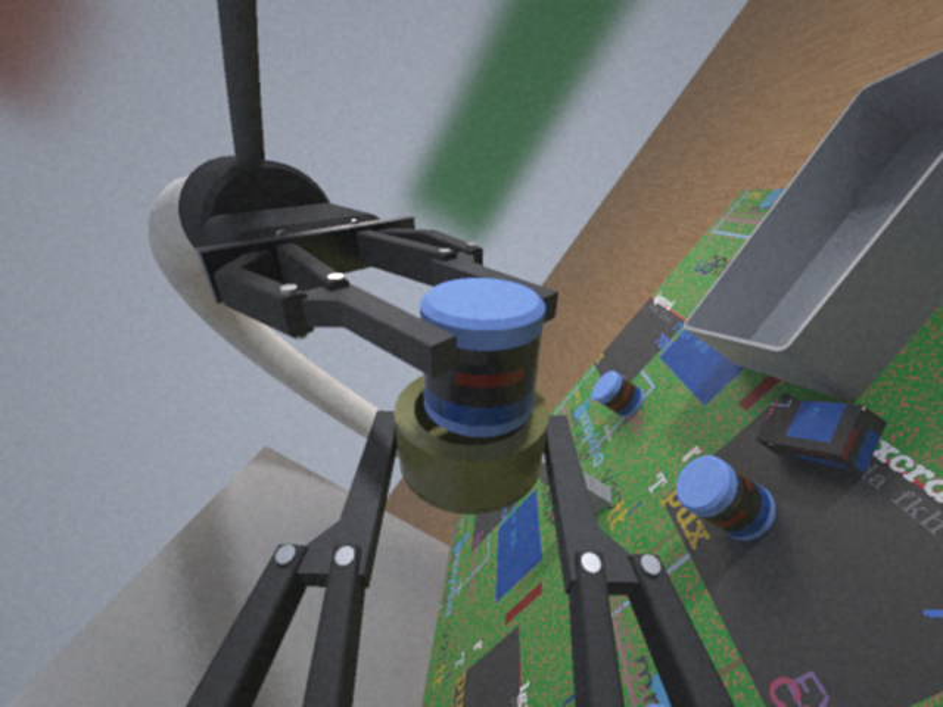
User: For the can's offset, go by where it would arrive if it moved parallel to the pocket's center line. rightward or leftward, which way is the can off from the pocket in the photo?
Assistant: rightward
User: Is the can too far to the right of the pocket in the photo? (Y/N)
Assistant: Y
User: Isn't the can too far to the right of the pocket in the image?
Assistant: Yes
